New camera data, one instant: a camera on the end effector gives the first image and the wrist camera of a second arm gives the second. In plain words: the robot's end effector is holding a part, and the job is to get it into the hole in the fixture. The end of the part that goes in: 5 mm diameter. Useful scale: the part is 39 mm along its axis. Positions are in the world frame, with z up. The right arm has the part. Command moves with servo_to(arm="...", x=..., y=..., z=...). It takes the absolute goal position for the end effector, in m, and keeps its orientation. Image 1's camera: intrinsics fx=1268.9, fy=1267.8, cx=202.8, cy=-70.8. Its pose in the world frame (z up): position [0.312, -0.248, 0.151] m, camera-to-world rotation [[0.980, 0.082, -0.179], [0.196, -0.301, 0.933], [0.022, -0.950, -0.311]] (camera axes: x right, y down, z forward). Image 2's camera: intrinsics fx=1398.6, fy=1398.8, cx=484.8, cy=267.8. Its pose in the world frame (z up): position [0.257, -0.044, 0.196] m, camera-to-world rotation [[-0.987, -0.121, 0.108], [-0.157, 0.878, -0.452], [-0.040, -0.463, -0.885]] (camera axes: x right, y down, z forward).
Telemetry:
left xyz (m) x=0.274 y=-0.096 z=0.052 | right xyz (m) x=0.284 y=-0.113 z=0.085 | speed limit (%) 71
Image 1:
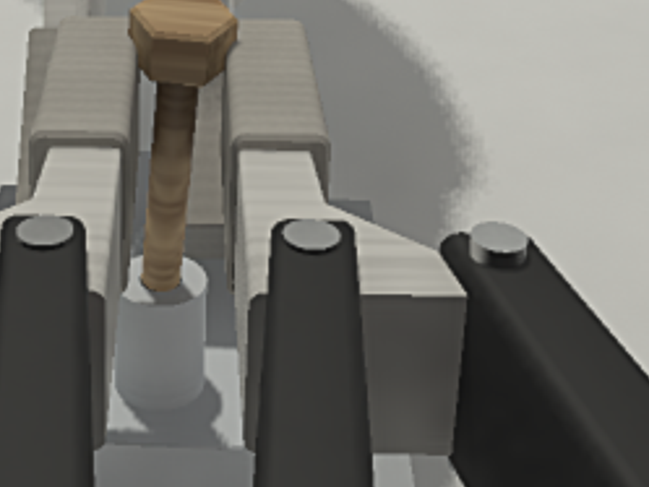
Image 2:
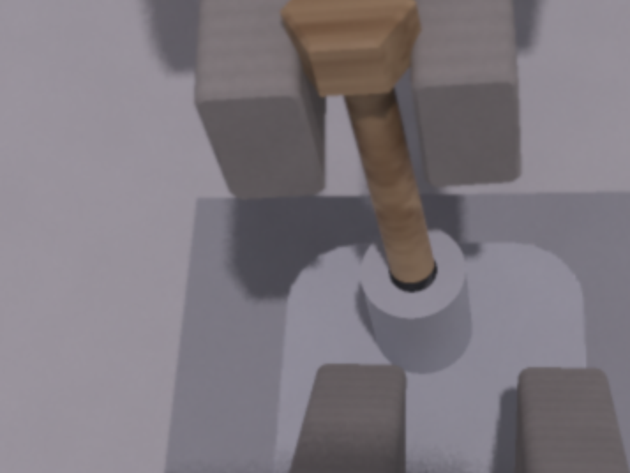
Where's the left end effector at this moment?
x=0.274 y=-0.096 z=0.052
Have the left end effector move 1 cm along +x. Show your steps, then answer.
Now at x=0.274 y=-0.096 z=0.052
Move by x=0.010 y=0.000 z=0.000
x: 0.274 + 0.010 = 0.284
y: -0.096 + 0.000 = -0.096
z: 0.052 + 0.000 = 0.052
So: servo_to(arm="left", x=0.284, y=-0.096, z=0.052)
